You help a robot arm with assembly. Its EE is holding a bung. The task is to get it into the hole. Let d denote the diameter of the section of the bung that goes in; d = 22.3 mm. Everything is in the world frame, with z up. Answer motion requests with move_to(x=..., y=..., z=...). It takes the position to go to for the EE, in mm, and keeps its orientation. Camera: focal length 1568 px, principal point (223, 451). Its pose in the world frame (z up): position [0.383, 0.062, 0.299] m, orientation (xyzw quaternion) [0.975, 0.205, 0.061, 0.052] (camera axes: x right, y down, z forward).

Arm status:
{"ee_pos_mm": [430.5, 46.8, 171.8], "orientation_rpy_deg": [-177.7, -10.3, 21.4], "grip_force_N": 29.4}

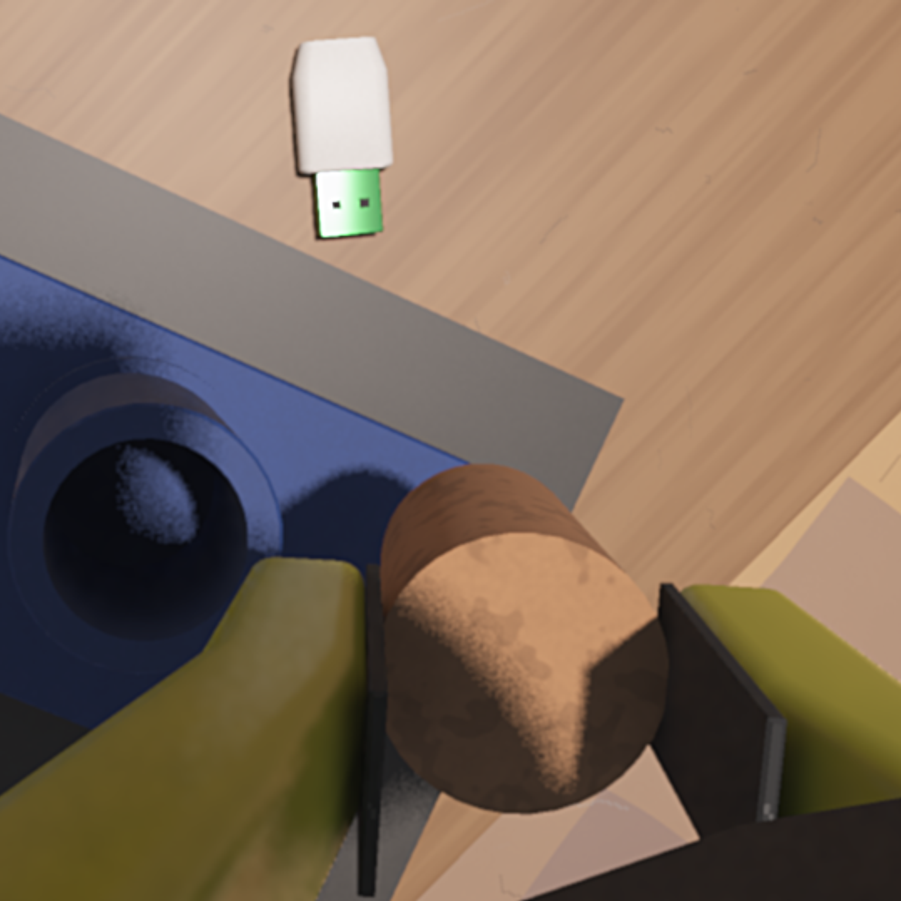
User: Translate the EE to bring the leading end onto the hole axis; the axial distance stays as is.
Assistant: move_to(x=397.6, y=33.7, z=171.8)
